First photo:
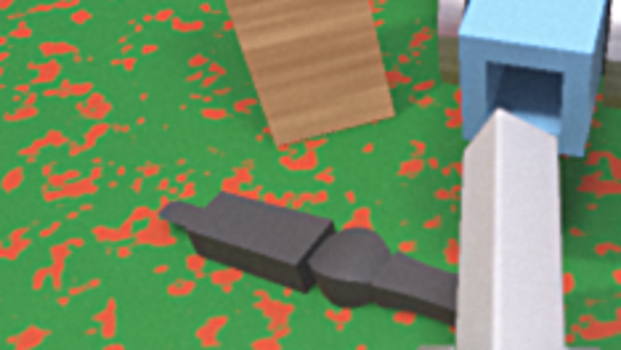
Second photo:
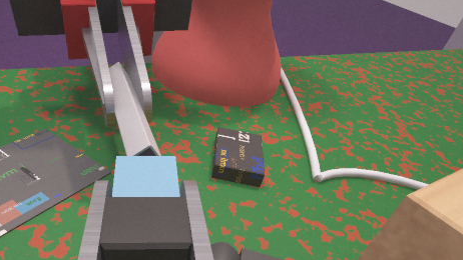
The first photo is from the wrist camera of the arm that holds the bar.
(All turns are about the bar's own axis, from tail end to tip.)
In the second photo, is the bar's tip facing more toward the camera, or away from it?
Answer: Toward

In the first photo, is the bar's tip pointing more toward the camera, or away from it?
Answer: Away

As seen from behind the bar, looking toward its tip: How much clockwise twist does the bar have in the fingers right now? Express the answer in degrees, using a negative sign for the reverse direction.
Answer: 32
